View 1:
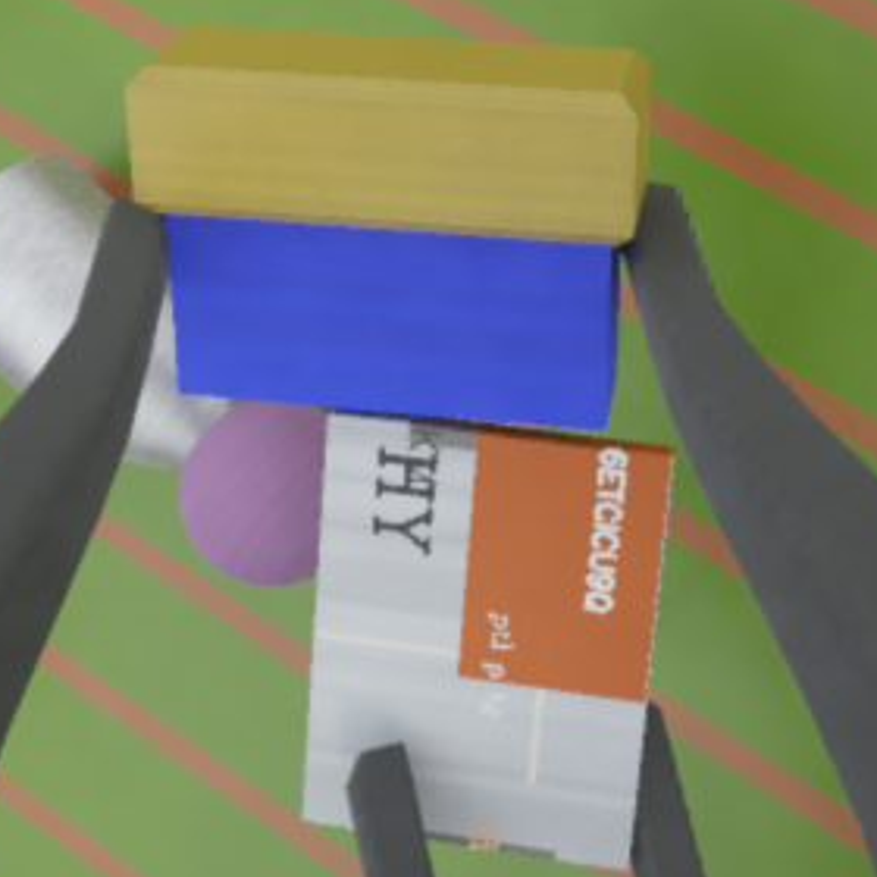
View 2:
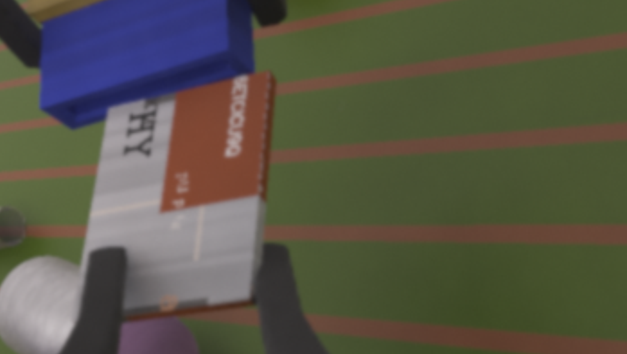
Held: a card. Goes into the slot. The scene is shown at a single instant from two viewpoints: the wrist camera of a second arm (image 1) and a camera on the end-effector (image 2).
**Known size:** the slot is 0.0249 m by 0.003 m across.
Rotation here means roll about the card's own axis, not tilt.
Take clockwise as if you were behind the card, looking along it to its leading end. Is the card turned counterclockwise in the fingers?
yes
